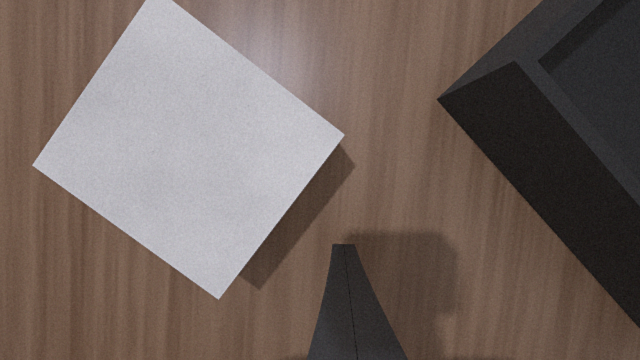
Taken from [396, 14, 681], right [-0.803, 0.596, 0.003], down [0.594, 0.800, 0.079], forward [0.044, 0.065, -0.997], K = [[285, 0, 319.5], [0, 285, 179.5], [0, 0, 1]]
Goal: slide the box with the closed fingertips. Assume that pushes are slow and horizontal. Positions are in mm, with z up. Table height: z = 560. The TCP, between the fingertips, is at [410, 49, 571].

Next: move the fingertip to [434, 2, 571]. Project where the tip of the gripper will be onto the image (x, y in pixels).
[220, 192]

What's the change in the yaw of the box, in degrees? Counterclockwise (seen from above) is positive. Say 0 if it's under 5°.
-17

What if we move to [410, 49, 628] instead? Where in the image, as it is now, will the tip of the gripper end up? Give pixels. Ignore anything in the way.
[366, 344]

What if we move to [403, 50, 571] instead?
[358, 241]
